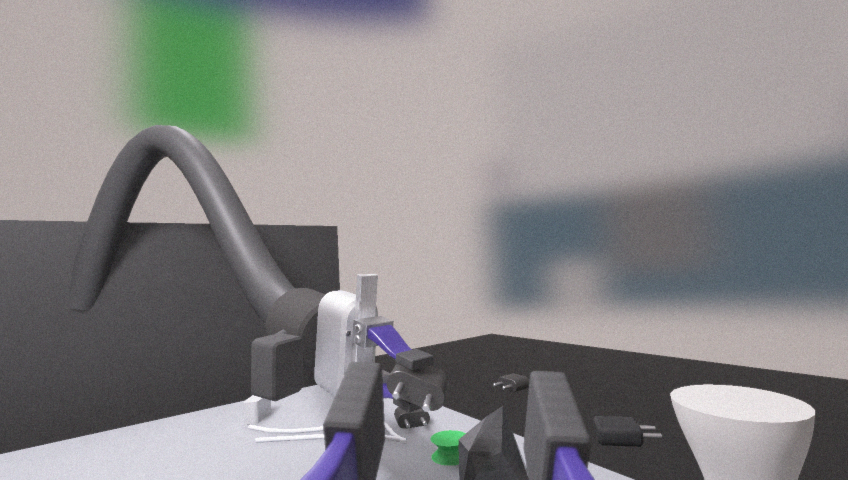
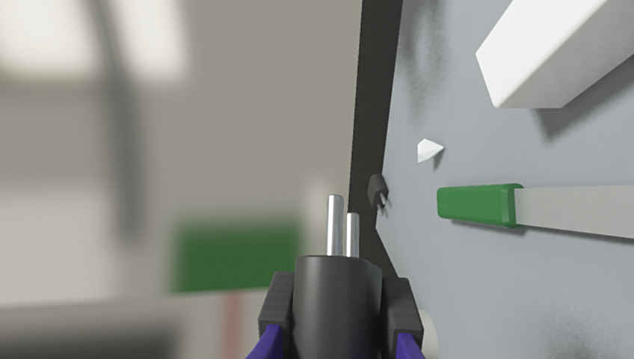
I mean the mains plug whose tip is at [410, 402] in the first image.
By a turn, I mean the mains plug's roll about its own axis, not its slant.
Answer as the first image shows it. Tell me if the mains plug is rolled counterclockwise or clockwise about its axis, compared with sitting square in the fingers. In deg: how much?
15 degrees clockwise

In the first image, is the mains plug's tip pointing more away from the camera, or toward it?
Toward

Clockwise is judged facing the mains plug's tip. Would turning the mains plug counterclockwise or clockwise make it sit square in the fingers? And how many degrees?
15 degrees counterclockwise
